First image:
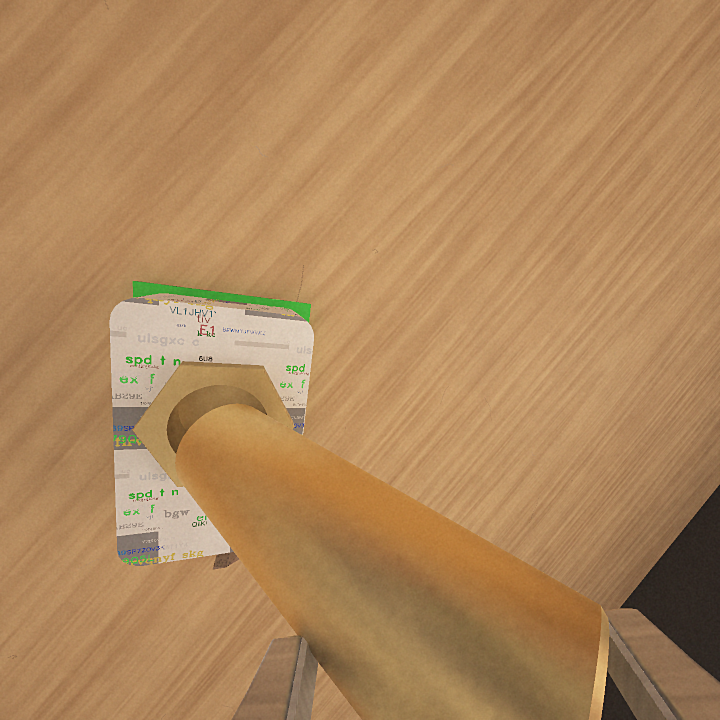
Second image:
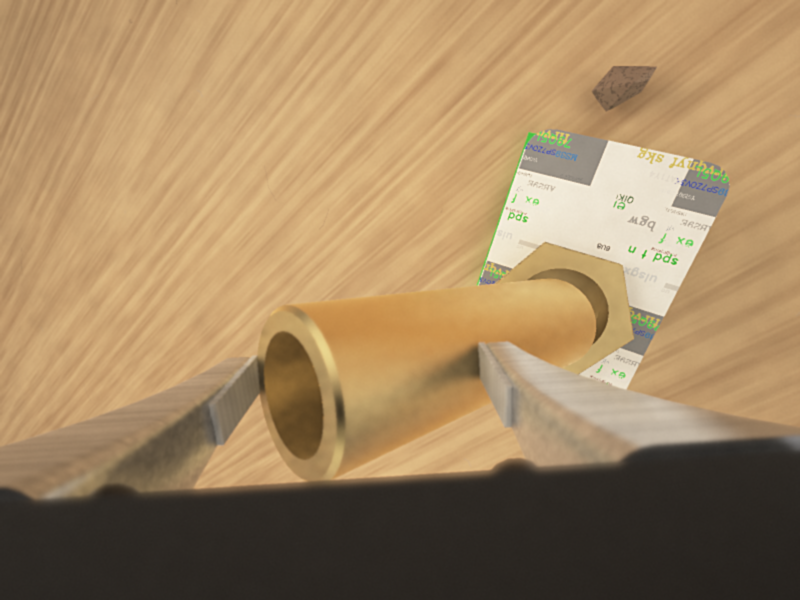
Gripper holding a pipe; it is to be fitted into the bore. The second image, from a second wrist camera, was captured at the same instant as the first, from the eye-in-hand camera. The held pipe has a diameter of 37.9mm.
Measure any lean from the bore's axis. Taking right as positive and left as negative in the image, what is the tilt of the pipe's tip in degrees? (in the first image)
-27°
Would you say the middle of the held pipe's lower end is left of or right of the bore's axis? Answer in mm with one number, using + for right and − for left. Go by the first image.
4
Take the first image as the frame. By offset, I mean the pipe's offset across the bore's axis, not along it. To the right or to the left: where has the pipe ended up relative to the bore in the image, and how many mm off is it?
To the right, 4 mm
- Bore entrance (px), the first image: (220, 428)
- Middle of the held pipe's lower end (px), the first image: (227, 448)
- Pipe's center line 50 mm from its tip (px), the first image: (302, 512)
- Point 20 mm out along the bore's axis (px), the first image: (215, 451)
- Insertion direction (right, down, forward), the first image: [-0.33, -0.25, 0.91]
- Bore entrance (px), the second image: (557, 313)
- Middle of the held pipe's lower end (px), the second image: (549, 322)
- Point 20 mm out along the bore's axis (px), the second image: (560, 324)
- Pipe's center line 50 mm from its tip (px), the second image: (480, 342)
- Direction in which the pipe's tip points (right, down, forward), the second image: [0.73, -0.09, 0.68]
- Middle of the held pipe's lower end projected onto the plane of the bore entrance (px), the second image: (547, 311)
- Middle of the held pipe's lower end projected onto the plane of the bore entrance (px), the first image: (230, 426)
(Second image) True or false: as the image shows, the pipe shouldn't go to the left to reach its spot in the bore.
True
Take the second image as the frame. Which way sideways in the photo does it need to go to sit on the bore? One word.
right
